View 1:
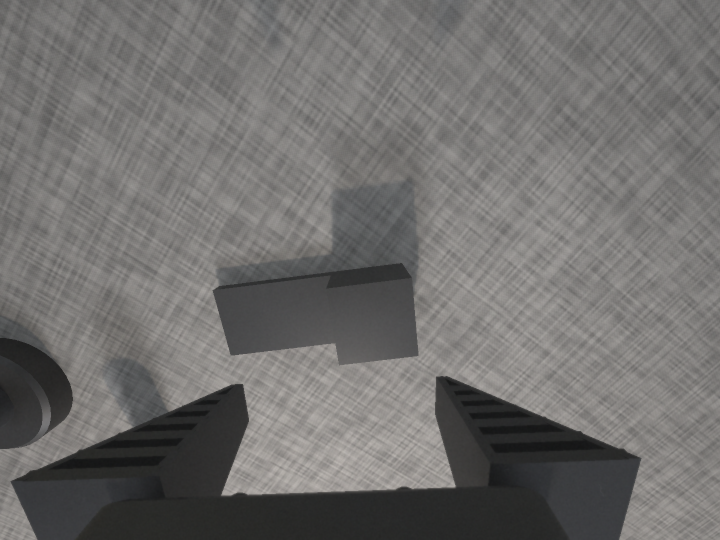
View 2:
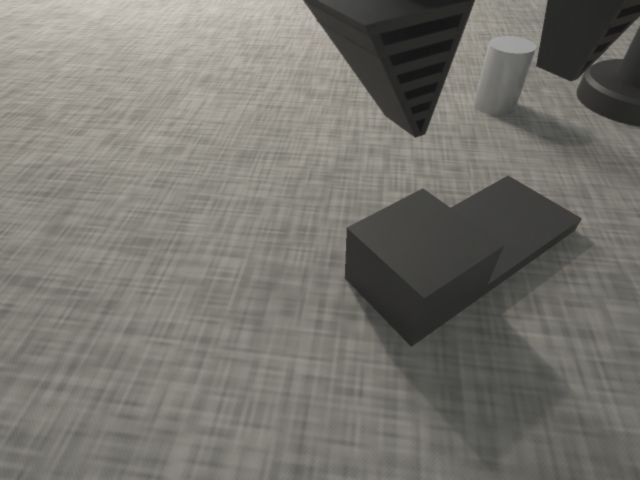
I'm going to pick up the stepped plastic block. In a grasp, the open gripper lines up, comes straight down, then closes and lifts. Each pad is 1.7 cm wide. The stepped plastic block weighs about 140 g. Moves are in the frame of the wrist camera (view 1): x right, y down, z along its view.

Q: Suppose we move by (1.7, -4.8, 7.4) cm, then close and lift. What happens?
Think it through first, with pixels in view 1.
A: Open fingertips: (317, 276) and (429, 271)
Their height above the table: 2.3 cm
Way in: clear.
The fingers overlap it by 1.6 cm from their tips.
Width at the pads: 5.2 cm
Once gripped, the pads press on it head-on.
Weight: about 140 g
Center of mass: (344, 312), 3.4 cm horizontally from the middle of where it's gripped
The pads can hold that.
Answer: It's held firmly, and lifts cleanly.
